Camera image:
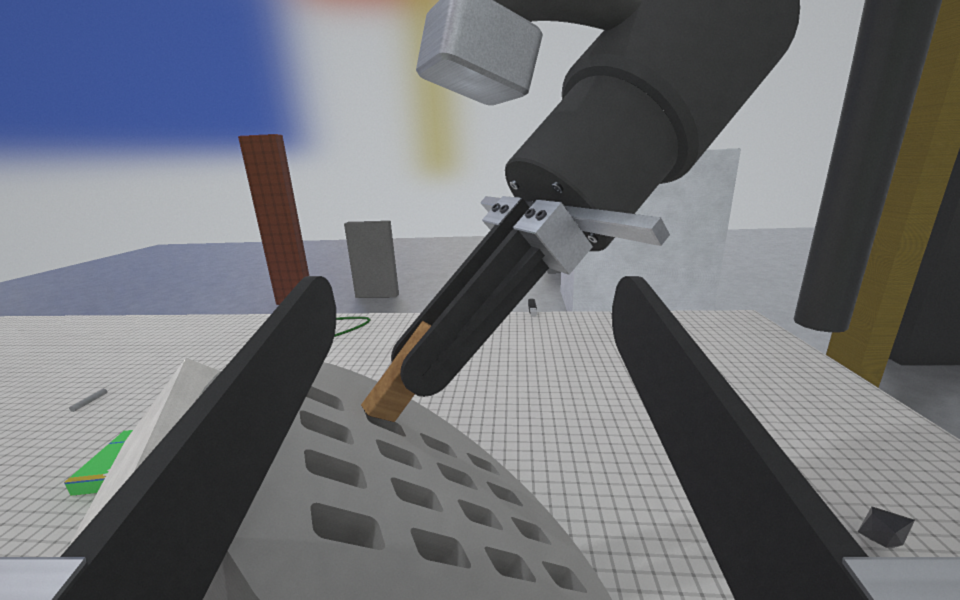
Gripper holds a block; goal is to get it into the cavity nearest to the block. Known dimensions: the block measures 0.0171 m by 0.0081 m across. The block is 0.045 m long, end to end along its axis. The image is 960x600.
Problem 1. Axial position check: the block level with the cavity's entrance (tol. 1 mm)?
Yes

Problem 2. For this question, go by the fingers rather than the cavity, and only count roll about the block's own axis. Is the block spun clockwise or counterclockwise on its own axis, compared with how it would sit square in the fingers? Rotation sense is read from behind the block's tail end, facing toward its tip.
Counterclockwise

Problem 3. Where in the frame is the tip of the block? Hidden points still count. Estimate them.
(377, 413)

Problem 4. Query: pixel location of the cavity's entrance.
(385, 423)

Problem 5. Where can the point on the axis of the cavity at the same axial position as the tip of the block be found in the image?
(385, 422)

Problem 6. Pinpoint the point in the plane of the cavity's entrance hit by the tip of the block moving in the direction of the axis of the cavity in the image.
(377, 414)

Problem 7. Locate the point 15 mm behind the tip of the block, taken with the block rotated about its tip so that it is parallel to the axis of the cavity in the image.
(397, 385)

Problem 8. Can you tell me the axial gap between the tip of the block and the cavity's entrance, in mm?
0.3 mm

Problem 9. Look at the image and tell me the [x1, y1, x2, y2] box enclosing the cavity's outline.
[363, 408, 407, 438]

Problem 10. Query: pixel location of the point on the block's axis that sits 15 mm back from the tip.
(398, 386)

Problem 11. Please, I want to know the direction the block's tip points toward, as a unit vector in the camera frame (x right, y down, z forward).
[-0.59, 0.81, -0.03]

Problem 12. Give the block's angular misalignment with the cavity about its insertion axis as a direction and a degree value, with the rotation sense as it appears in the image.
anticlockwise 18 deg

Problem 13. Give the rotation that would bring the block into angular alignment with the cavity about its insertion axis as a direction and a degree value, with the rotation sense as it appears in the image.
clockwise 18 deg

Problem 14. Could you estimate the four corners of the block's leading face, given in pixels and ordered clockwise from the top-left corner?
(359, 404), (386, 411), (395, 422), (368, 416)

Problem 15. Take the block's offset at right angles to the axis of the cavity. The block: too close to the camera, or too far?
Too far

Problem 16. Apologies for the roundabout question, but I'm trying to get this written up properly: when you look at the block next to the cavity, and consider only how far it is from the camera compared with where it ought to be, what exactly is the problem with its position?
It's too far from the camera
